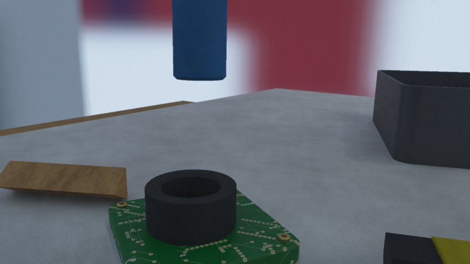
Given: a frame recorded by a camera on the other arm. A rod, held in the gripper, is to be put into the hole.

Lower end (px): [199, 79]
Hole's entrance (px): [191, 184]
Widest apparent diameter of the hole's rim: 60 px
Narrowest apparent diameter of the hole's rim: 22 px
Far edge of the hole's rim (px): [191, 173]
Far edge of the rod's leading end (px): [199, 77]
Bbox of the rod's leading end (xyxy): [176, 77, 223, 80]
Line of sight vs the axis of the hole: 68 deg
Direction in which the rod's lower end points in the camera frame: [-0.02, 0.98, 0.20]
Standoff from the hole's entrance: 38.6 mm
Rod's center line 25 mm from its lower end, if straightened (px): [199, 5]
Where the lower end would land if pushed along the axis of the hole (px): [200, 180]
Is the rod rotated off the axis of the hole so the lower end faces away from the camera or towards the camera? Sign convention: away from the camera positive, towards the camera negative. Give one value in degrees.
-2
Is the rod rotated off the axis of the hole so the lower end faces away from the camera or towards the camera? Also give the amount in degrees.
Towards, 2 deg
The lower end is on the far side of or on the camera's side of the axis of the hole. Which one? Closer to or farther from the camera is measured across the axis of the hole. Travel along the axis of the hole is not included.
Far side
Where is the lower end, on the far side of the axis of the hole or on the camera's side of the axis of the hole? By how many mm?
Far side, 3.5 mm
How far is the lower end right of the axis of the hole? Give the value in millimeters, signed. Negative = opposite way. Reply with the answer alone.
3.6
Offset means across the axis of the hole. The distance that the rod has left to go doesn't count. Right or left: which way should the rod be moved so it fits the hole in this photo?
left
